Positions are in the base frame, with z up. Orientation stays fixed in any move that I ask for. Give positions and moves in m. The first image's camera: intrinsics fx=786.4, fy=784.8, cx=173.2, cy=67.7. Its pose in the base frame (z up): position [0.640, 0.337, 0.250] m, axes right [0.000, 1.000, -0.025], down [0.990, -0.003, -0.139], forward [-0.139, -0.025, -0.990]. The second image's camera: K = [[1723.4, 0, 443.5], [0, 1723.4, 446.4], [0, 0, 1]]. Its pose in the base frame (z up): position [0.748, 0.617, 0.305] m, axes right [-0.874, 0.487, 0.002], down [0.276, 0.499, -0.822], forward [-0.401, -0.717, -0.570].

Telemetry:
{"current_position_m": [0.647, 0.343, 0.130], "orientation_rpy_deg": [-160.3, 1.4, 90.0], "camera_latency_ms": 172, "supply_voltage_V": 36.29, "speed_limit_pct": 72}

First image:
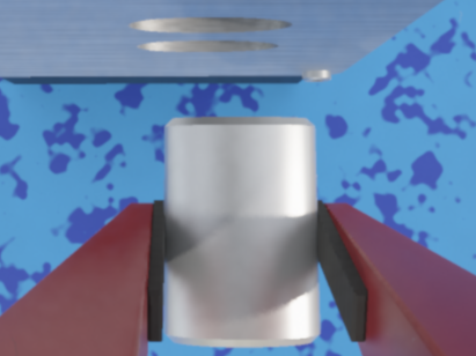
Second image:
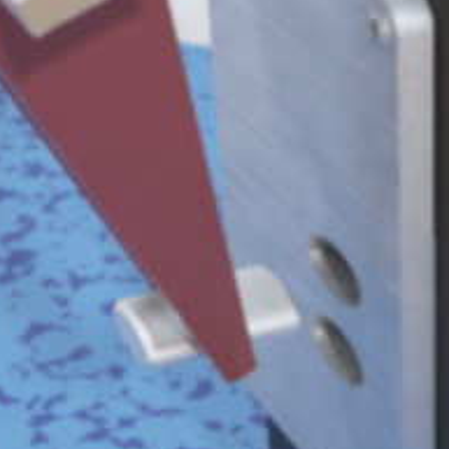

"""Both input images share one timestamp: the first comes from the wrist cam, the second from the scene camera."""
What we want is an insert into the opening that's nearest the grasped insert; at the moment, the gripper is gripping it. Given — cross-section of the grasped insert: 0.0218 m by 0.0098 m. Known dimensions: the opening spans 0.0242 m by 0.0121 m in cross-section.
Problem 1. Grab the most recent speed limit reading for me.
72%
